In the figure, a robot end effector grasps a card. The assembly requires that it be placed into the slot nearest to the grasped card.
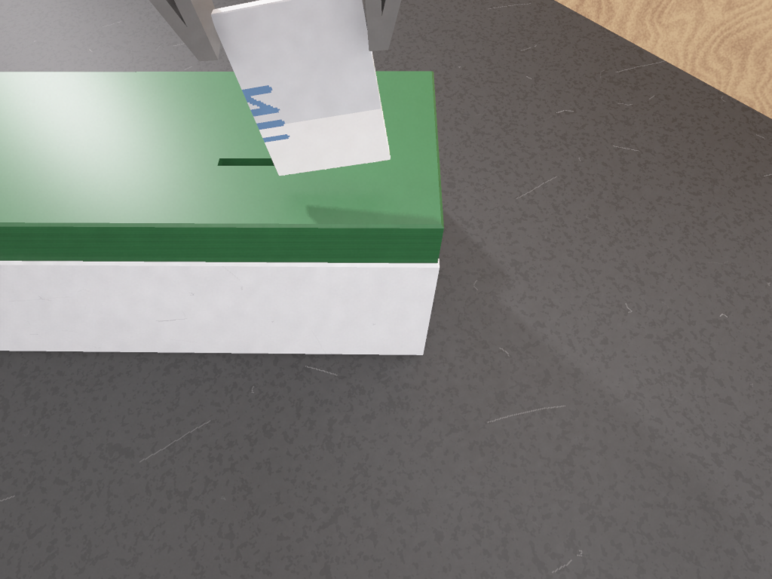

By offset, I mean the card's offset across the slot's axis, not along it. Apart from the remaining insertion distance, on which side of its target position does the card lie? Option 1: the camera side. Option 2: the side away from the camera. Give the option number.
1
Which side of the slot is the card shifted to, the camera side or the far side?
The camera side, 11.3 mm.
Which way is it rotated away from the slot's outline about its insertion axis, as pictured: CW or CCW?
CCW
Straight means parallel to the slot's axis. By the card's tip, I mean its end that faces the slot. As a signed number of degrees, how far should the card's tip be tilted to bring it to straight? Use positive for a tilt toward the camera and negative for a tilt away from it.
-10°
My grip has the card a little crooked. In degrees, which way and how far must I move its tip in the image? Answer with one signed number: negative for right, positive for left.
6°
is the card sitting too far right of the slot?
yes
